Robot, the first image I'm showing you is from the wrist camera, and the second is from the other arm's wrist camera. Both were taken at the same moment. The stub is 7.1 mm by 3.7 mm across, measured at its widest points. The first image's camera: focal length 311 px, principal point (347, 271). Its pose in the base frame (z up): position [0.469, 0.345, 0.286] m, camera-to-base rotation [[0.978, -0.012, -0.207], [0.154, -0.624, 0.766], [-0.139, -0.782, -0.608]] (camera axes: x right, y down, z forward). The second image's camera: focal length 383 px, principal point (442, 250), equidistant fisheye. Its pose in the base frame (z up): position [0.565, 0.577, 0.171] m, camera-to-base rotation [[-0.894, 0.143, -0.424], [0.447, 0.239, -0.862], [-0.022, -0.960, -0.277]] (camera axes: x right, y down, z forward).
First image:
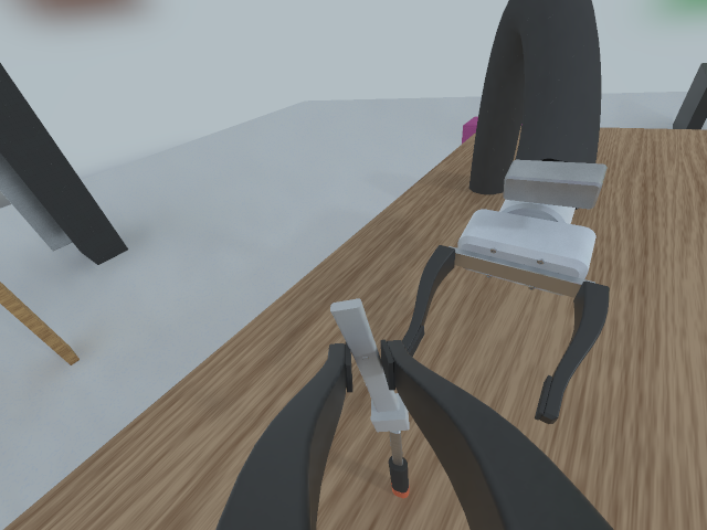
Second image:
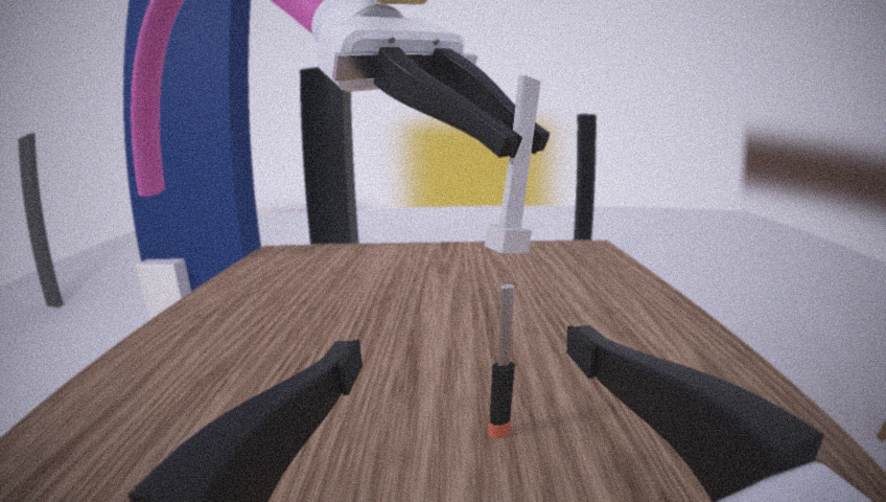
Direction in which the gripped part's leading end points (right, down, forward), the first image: [0.29, 0.77, 0.56]
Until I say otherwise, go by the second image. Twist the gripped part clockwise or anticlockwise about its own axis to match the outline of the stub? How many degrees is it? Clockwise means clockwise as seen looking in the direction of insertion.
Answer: 15.7 deg clockwise
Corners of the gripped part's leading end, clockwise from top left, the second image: (483, 246), (510, 246), (528, 253), (502, 253)
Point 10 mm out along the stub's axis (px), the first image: (393, 420)
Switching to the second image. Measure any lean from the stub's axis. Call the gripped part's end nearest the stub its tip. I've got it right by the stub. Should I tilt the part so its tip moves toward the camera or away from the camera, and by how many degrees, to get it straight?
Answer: Tip away from the camera, 5.1°
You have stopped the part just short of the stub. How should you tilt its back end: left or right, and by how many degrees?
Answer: Left, 7.7°
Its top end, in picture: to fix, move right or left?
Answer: left
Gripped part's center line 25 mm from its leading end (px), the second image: (514, 199)
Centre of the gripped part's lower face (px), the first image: (392, 417)
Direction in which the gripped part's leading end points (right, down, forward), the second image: [-0.12, 0.97, 0.21]
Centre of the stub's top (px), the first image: (394, 429)
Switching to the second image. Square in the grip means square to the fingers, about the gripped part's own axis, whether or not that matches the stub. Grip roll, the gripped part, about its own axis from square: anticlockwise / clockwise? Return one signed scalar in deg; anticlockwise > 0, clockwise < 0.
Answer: -7.0
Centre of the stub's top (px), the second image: (507, 285)
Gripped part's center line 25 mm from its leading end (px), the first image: (381, 392)
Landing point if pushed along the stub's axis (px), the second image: (505, 283)
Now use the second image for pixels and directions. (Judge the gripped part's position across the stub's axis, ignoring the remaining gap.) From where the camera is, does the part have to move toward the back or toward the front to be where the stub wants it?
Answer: front
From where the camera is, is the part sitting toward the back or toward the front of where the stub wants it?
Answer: back
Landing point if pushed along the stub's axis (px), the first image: (393, 433)
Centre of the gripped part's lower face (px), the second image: (506, 249)
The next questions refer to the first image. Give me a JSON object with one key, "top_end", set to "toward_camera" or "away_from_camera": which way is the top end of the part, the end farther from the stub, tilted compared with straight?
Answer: {"top_end": "away_from_camera"}
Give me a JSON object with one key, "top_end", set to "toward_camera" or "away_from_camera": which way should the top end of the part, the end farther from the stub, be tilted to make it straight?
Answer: {"top_end": "toward_camera"}
